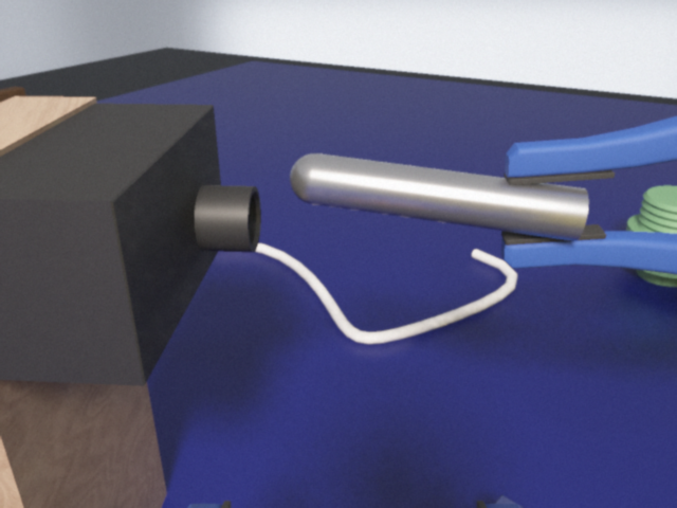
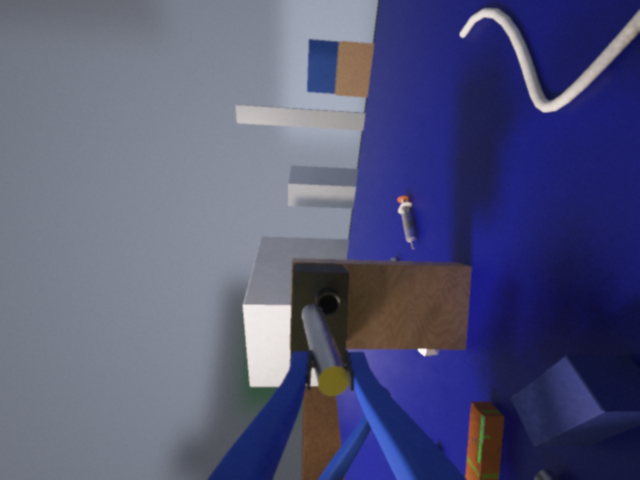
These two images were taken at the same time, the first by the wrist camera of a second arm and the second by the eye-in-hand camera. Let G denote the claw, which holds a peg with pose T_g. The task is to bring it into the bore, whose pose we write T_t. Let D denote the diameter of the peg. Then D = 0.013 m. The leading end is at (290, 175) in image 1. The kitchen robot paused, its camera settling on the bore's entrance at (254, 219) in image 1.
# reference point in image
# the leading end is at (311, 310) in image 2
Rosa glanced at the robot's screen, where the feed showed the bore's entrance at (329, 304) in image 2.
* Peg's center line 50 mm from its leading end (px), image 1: (486, 202)
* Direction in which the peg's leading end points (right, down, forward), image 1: [-0.98, -0.14, 0.10]
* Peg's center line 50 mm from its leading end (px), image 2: (324, 351)
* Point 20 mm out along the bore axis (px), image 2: (332, 314)
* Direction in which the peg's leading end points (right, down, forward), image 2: [-0.16, -0.14, 0.98]
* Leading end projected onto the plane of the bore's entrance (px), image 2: (310, 305)
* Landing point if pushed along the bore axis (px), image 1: (251, 175)
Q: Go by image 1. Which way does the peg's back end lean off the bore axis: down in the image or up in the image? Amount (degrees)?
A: Down, 6 degrees
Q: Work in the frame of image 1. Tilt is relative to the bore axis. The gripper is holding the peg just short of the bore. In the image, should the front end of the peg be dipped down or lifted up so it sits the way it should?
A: down
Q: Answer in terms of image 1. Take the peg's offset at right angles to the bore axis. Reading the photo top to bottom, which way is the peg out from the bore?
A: Toward the top
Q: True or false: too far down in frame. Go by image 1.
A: False
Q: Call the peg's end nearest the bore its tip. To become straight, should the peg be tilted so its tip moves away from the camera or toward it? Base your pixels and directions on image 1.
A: It should be tilted so its tip moves toward the camera.
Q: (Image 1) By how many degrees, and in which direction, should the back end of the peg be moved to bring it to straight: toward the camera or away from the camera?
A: 2°, away from the camera
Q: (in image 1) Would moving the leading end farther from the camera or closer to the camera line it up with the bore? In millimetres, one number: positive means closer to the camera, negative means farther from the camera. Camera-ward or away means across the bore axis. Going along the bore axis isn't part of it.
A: -5.2
